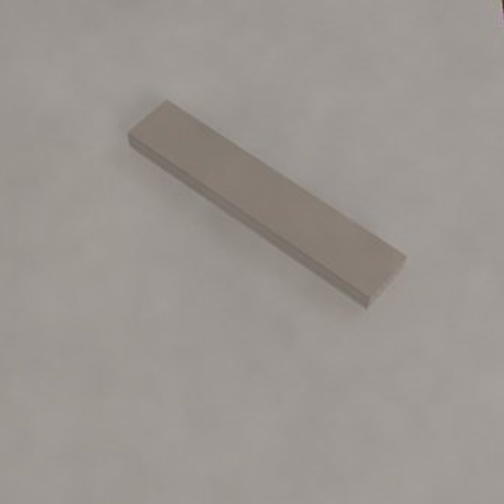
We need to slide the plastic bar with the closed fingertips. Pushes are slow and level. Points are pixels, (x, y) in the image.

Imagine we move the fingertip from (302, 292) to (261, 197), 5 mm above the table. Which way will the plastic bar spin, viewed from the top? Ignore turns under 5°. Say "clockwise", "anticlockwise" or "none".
anticlockwise
